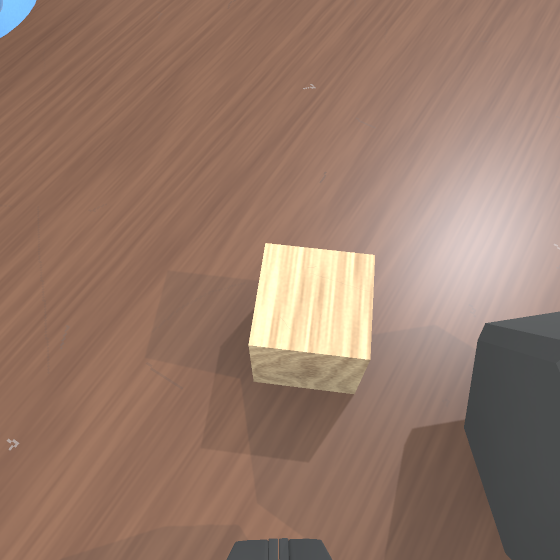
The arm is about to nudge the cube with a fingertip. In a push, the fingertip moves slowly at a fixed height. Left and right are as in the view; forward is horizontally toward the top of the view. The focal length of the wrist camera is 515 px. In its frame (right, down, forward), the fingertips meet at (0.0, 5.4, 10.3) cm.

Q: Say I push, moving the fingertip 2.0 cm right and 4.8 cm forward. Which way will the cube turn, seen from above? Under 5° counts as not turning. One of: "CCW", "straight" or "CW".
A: CCW

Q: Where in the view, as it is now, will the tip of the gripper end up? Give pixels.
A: (359, 328)

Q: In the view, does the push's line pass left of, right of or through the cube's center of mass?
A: Right of it
